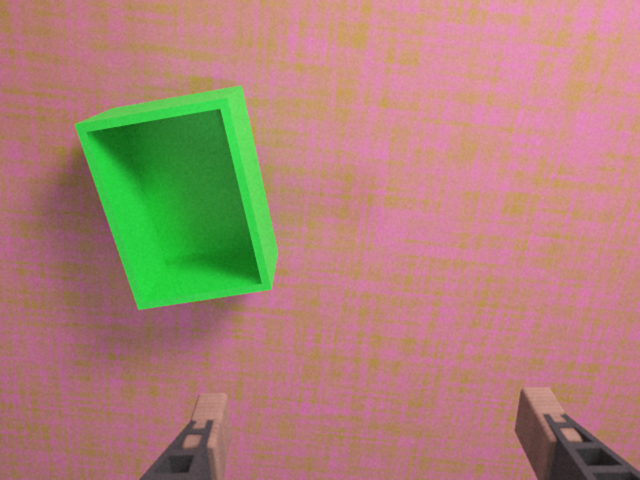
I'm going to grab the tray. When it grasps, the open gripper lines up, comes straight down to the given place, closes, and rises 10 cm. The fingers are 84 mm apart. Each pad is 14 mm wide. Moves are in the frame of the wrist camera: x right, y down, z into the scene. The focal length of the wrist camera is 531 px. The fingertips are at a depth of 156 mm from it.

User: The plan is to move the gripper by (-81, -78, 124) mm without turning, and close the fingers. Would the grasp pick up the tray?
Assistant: Yes.

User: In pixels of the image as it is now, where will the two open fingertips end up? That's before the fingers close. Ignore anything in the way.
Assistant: (117, 188) and (276, 185)

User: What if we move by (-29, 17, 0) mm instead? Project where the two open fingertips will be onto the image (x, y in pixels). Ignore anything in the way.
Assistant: (133, 474) and (419, 469)

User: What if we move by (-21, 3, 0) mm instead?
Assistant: (157, 425) and (444, 420)

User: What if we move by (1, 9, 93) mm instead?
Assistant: (266, 369) and (446, 365)

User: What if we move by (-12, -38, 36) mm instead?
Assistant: (213, 276) and (446, 272)

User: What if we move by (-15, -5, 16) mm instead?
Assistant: (192, 383) and (452, 379)

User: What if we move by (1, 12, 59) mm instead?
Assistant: (258, 397) and (466, 393)

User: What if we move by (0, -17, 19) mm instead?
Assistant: (239, 345) and (495, 340)

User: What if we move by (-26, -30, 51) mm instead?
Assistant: (184, 296) and (400, 291)
